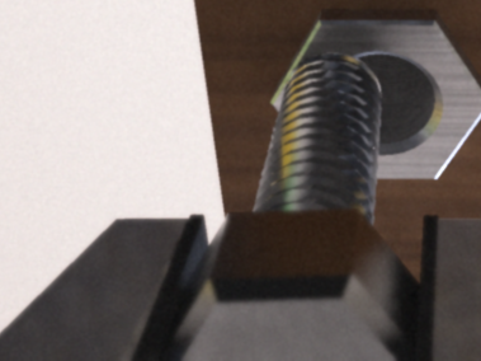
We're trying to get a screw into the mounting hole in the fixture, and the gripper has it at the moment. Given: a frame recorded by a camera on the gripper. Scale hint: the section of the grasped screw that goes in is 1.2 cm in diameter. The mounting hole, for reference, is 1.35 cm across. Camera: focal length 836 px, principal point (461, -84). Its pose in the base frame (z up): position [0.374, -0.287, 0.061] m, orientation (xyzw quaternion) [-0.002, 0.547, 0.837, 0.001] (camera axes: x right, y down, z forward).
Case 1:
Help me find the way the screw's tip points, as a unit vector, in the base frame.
[0.05, 1.00, 0.01]

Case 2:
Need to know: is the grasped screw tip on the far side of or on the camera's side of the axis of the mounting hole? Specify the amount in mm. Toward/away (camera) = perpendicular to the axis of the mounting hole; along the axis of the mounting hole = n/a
1 mm to the camera's side

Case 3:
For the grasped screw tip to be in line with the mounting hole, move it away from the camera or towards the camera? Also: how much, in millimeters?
1 mm away

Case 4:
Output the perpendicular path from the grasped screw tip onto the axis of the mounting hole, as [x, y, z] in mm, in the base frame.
[-5.5, 0.0, 2.2]

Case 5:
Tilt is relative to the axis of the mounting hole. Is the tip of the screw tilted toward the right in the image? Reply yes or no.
no

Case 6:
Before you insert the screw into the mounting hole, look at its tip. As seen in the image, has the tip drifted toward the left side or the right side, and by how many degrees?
The left side, 2 degrees

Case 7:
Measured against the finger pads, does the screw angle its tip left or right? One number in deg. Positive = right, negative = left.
-3

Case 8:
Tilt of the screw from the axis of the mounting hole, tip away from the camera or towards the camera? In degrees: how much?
1° away

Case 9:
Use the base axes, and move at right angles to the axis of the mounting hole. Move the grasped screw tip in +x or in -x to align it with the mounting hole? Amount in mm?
6 mm -x

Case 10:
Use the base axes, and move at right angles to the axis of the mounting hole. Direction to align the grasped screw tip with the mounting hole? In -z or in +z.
+z
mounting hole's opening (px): (380, 105)
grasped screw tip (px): (333, 91)
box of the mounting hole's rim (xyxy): [325, 59, 434, 148]
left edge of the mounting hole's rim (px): (326, 95)
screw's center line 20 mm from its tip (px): (315, 208)
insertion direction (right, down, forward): [0.00, -0.40, 0.92]

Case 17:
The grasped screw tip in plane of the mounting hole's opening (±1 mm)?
yes
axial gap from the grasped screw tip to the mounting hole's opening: 0 mm
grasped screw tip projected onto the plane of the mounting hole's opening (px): (334, 89)
